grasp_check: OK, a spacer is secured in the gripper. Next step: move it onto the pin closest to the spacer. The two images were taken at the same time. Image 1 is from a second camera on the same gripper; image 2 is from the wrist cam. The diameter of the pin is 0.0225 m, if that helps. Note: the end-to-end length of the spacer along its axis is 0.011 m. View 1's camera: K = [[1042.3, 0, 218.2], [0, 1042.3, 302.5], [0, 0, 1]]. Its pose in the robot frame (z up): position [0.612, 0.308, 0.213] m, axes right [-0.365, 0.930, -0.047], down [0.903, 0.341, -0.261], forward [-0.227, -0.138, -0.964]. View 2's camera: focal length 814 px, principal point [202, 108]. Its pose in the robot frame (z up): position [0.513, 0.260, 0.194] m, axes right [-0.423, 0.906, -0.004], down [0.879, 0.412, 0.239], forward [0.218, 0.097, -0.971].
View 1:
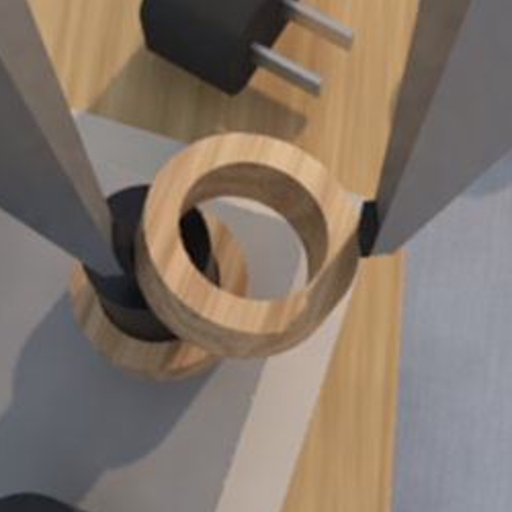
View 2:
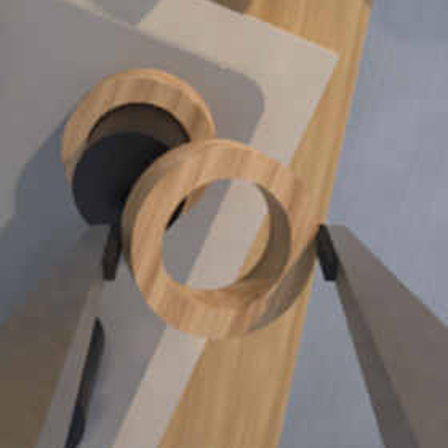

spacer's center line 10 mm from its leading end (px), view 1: [252, 233]

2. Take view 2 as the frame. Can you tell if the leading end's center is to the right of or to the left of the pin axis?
right

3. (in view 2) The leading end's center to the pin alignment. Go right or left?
left
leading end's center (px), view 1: [237, 261]

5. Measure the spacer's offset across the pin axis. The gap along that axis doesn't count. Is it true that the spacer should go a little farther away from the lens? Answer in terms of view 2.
No

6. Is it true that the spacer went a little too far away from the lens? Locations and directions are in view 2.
Yes

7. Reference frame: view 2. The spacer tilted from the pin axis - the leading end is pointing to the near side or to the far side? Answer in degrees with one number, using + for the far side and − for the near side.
9
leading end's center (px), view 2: [210, 228]
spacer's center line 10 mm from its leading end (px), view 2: [225, 242]
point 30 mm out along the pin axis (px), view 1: [120, 180]
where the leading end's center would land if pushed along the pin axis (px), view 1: [238, 272]
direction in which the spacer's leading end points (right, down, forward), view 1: [-0.21, 0.39, 0.90]

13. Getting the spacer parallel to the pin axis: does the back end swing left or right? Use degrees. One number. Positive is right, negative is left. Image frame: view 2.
-14

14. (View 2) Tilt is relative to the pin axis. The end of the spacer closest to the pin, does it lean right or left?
It leans left.
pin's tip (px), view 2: [129, 187]
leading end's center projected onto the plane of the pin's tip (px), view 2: [210, 216]
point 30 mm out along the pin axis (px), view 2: [112, 251]
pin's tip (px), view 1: [145, 246]

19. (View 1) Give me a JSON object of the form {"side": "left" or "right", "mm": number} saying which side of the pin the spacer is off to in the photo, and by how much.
{"side": "right", "mm": 14}

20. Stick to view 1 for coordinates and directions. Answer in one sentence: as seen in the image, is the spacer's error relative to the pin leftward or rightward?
Its error is rightward.
